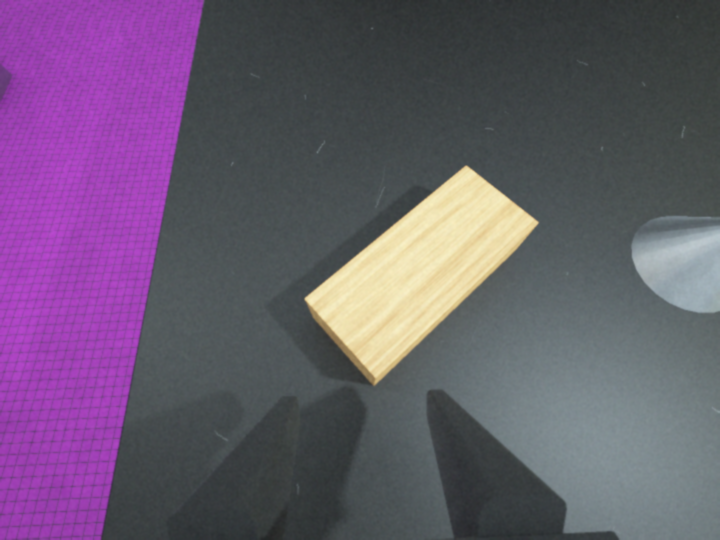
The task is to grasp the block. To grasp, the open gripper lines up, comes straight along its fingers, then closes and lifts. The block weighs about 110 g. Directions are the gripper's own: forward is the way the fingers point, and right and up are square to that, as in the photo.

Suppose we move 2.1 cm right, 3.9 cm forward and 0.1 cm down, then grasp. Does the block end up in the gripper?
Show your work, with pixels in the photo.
Open fingertips: [351, 359] and [453, 354]
Their height above the table: 1.2 cm
Way in: a finger hits the block at [350, 353].
Answer: No.
